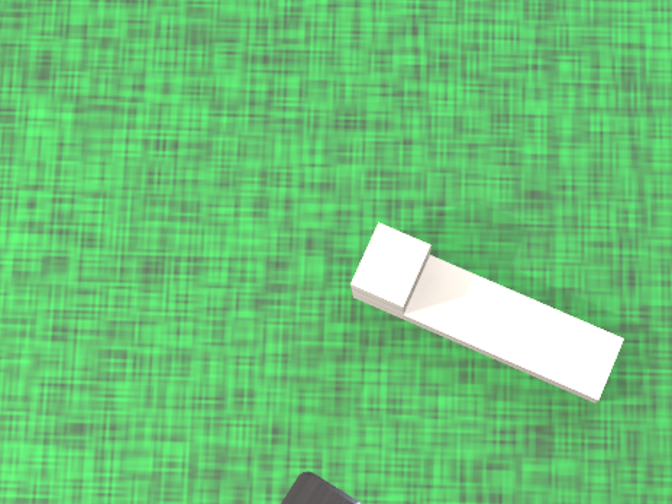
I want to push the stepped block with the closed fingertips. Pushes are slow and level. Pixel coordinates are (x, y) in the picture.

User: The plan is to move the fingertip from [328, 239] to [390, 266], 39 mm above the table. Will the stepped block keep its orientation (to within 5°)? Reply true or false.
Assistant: true
